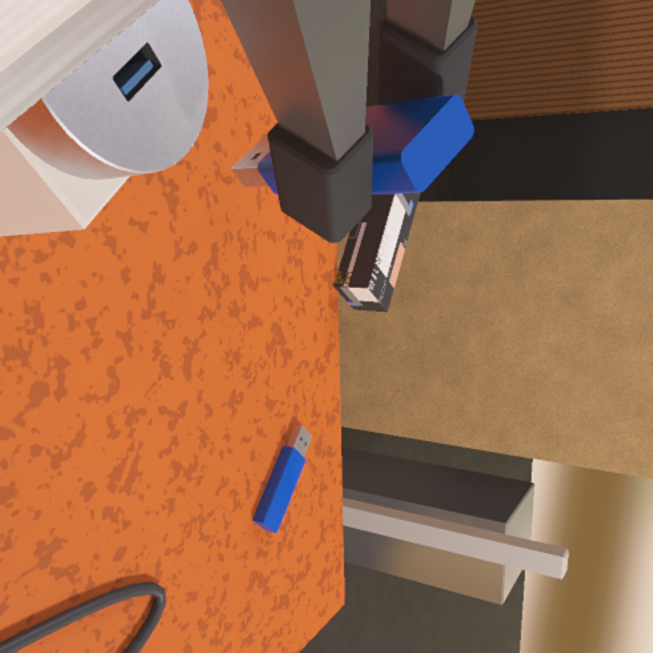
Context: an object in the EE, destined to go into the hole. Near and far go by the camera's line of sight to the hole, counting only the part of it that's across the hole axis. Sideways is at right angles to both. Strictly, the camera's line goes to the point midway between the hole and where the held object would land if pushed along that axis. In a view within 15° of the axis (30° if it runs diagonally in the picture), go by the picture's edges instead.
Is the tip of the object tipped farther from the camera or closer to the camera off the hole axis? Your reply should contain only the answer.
Farther
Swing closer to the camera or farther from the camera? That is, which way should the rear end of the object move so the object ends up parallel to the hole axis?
Farther
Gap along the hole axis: 14.2 mm
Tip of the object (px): (256, 158)
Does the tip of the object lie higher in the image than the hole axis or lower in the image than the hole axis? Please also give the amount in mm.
Lower, 18.9 mm
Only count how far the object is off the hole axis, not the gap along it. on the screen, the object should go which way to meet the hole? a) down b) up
b
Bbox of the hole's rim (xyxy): [111, 41, 162, 102]
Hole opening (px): (138, 71)
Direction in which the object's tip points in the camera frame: [-0.62, -0.23, 0.75]
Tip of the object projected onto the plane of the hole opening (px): (204, 166)
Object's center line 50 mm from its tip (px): (438, 143)
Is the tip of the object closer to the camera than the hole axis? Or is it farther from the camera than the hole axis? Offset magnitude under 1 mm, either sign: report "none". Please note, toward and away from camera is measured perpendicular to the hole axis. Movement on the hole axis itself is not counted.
Farther
